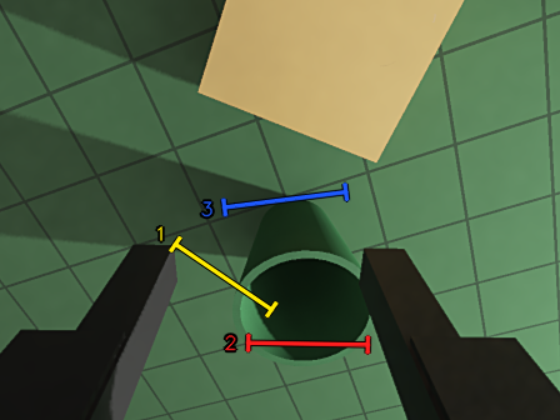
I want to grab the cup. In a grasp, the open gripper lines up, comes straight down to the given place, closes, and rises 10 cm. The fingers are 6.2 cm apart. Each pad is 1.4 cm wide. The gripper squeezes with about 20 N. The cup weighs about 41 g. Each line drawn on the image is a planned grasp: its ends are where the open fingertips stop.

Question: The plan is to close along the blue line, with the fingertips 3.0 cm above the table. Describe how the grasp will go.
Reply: It slips out as the fingers close.
